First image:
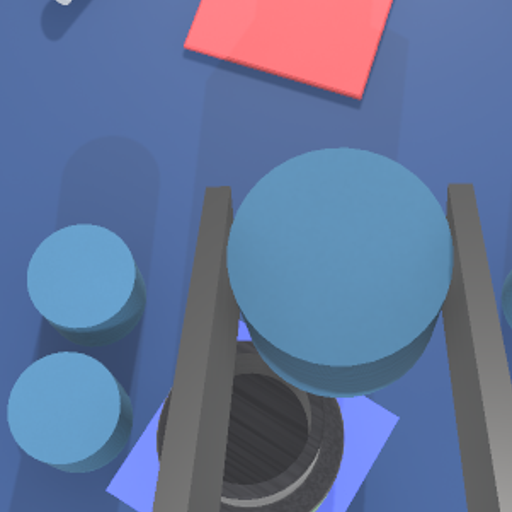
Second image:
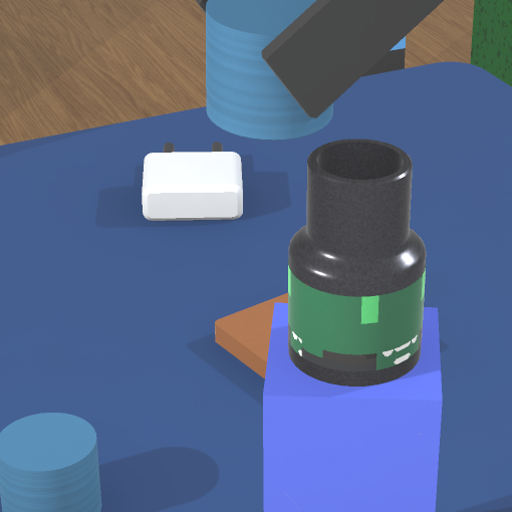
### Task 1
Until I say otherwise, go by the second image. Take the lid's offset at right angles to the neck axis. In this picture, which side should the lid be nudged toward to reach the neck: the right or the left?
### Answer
It should be nudged toward the right.
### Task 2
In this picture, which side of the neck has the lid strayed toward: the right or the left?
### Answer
It has strayed toward the left.
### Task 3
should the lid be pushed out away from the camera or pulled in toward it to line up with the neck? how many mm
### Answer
pulled in toward the camera, 4.2 mm
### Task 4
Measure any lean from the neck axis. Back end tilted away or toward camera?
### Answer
toward
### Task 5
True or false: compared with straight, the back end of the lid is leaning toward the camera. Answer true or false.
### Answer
true
